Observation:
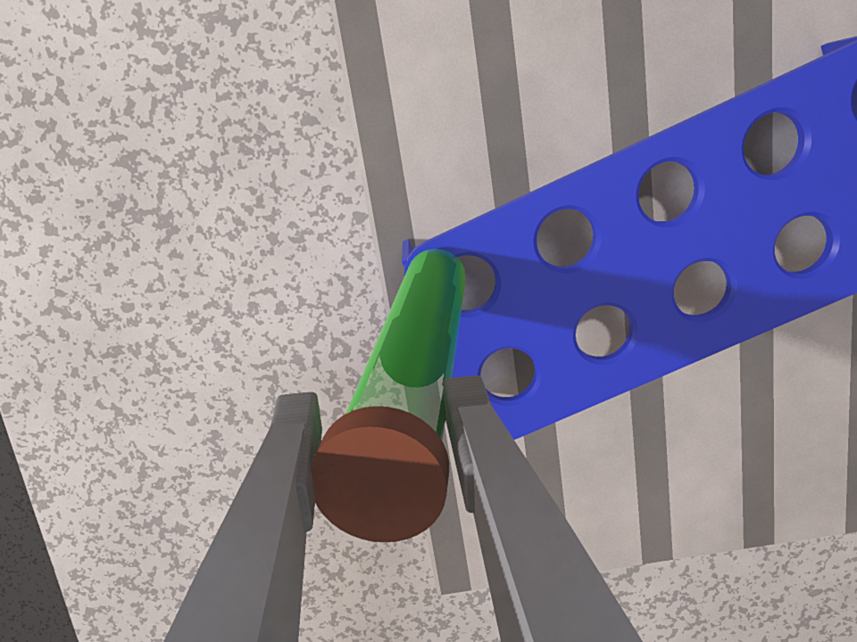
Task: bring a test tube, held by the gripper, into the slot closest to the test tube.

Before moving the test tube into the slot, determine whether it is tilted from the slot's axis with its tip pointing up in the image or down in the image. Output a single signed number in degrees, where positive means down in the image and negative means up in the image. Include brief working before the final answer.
Tip at (436, 276)
50 mm back along its center line: (422, 327)
If it were straight, that would be at (443, 311)
The difference has a component of 17.1 px down in the image
At about 3.18 px/mm, that's 17.1 / 3.18 = 5.4 mm
Its tail end leans asin(5.4 / 50) = 6° that way, so its tip points up in the image
=> -6
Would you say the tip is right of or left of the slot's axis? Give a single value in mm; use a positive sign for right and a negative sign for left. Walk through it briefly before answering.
Tip at (436, 276), slot at (467, 285)
Gap along the axis ≈ 3.3 mm
Pushed straight in, it lands at (436, 274)
Its miss has a component of 31.6 px left
Scale that way ≈ 2.61 px/mm
Offset = 31.6 / 2.61 = 12.1 mm
=> -12.1
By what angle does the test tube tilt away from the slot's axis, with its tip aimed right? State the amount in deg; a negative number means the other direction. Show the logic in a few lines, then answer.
Tip at (436, 276)
50 mm back along its center line: (422, 327)
If it were straight, that would be at (443, 311)
The difference has a component of 21.5 px left
At about 3.31 px/mm, that's 21.5 / 3.31 = 6.5 mm
Its tail end leans asin(6.5 / 50) = 7° that way, so its tip points right
=> 7
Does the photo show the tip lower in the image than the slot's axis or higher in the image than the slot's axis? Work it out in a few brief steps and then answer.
Tip at (436, 276), slot at (467, 285)
Gap along the axis ≈ 3.3 mm
Pushed straight in, it lands at (436, 274)
Its miss has a component of 10.8 px up in the image
Scale that way ≈ 2.56 px/mm
Offset = 10.8 / 2.56 = 4.2 mm
=> higher
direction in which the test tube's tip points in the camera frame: [0.10, -0.38, 0.92]
